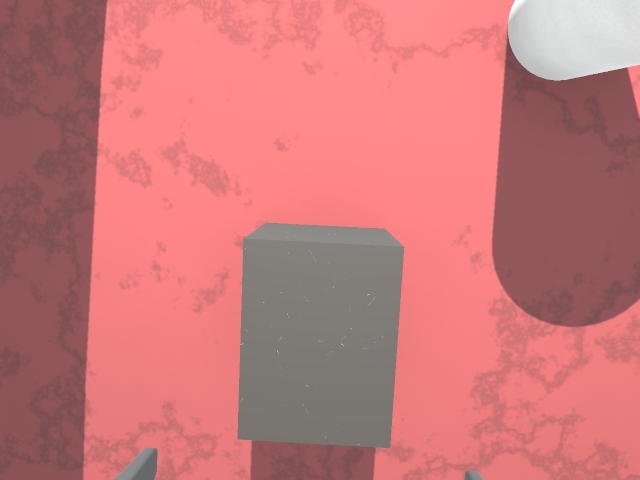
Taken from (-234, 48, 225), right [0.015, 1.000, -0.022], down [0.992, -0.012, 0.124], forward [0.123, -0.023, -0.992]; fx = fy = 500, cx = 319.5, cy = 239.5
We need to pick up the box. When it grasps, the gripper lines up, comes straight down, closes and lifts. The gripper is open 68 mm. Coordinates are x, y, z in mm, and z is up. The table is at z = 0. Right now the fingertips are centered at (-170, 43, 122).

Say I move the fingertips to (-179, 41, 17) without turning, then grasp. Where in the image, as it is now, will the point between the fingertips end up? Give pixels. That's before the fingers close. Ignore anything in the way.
(316, 307)

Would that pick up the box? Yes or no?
Yes
